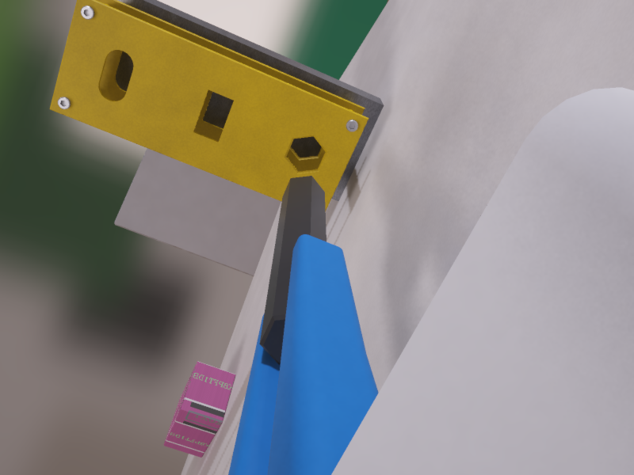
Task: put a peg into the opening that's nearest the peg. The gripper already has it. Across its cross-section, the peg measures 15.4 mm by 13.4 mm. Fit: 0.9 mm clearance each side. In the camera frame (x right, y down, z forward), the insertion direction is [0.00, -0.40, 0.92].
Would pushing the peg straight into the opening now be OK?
Yes. It's lined up and straight, so slide it straight in.
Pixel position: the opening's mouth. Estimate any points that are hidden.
x=305, y=154
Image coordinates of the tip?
x=303, y=193
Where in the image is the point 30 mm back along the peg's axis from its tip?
x=301, y=225
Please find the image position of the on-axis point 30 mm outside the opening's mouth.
x=304, y=175
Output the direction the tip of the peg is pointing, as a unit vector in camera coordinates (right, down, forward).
[0.00, -0.40, 0.92]
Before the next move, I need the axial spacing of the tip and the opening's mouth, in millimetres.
52 mm
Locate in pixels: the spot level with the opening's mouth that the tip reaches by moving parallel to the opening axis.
x=305, y=154
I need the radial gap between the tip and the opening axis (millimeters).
0 mm
